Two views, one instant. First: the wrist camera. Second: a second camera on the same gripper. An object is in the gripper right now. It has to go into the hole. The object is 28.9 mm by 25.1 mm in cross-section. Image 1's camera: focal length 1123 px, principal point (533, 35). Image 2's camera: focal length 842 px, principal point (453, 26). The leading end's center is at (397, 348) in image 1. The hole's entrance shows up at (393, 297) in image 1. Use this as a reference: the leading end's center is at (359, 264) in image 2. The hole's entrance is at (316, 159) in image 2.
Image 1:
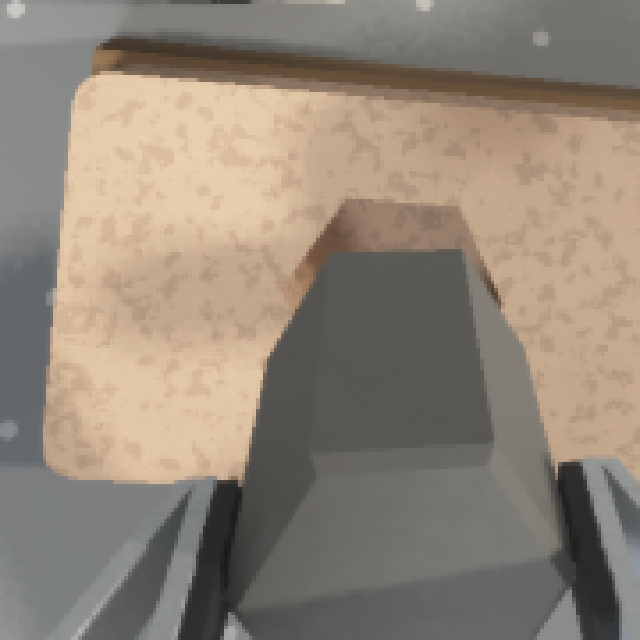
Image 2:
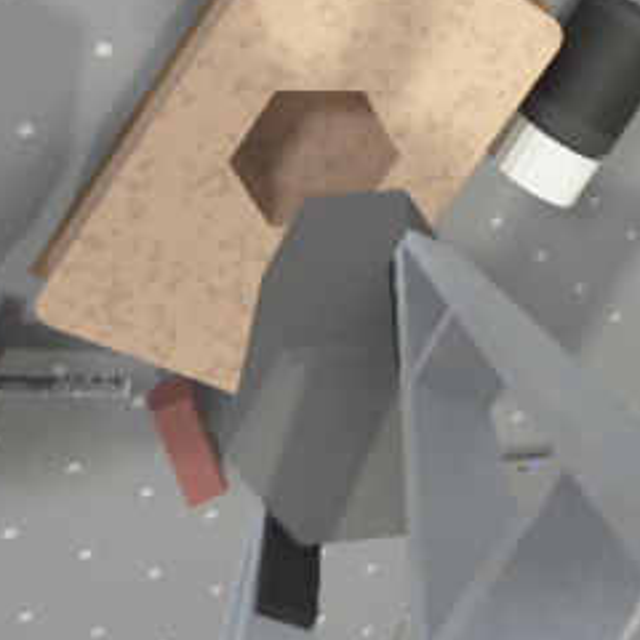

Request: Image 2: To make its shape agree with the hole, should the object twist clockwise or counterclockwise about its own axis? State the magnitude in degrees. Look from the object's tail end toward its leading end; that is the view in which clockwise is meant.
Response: 6° clockwise

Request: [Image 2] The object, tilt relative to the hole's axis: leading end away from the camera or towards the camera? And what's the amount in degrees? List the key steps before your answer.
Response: If it were straight, the object would be seen about 35° from end-on
It's seen about 30° from end-on
Its tail end leans 35 - 30 = 5° towards the camera, so its leading end points away from the camera
So: 5° away

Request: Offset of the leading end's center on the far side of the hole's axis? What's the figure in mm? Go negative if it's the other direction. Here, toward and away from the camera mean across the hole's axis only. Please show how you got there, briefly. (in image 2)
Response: Image 2: leading end at (359, 264), hole at (316, 159)
Image 1: leading end at (397, 348), hole at (393, 297)
Let g be the gap along the axis, d the offset away from image 2's camera, and s the offset to the right in image 2
s ≈ 2.2 mm
In image 2 it looks 17.1 mm out along the axis: 0.46 g + 0.89 d - 0.01 s = 17.1
In image 1 it looks 5.7 mm out along the axis: 0.28 g - 0.64 d - 0.71 s = 5.7
Solving: g = 32.0 mm, d = 2.7 mm
So: 2.7

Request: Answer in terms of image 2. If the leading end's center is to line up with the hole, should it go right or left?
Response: left
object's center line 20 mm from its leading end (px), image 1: (400, 453)
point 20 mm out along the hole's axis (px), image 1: (392, 344)
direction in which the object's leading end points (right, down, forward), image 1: [-0.13, -0.24, 0.96]
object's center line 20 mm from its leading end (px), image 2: (359, 344)
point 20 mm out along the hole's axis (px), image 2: (330, 214)
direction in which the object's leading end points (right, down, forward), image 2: [-0.11, -0.24, 0.96]
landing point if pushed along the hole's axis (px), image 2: (331, 168)
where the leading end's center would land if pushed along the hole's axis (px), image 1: (397, 273)

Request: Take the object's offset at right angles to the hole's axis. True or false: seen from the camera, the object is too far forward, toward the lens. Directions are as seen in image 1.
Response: True

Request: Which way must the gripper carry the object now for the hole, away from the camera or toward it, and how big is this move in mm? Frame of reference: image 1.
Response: Away from the camera, 3.5 mm.
